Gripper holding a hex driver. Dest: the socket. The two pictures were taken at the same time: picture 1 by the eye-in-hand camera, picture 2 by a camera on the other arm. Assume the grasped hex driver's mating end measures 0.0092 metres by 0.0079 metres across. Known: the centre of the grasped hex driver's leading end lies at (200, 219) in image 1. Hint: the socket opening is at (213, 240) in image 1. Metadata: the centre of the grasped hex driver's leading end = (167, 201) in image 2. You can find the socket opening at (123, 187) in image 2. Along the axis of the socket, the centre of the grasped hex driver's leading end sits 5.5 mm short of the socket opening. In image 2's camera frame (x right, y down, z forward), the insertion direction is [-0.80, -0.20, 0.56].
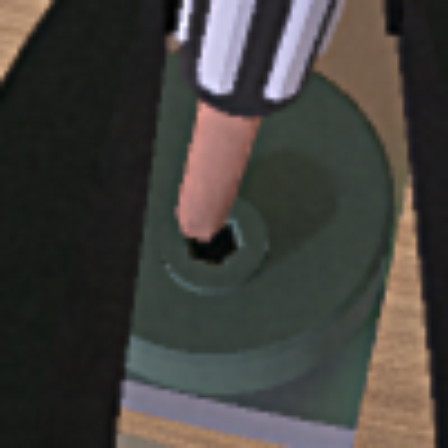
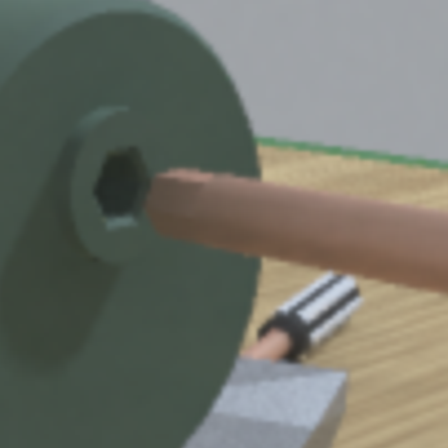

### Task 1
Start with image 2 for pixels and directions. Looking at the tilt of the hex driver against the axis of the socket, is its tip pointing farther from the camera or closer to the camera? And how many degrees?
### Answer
Farther, 10°
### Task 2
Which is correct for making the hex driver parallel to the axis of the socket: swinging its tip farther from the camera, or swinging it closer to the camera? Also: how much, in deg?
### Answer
Closer, 10°
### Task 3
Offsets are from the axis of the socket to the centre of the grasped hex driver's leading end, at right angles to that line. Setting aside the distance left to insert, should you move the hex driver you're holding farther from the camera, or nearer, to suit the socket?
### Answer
Nearer
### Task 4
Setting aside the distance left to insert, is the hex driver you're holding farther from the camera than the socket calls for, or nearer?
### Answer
Farther
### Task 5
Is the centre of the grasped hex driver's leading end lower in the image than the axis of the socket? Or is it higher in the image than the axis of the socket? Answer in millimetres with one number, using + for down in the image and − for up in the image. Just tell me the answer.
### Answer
0.9
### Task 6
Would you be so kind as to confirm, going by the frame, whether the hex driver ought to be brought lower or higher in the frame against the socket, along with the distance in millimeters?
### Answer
Higher, 0.9 mm
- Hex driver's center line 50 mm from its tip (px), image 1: (229, 114)
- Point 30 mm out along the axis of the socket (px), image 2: (312, 217)
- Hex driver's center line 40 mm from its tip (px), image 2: (398, 244)
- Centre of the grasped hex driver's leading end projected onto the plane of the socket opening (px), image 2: (135, 196)
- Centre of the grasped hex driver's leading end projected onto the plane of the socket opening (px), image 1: (203, 230)
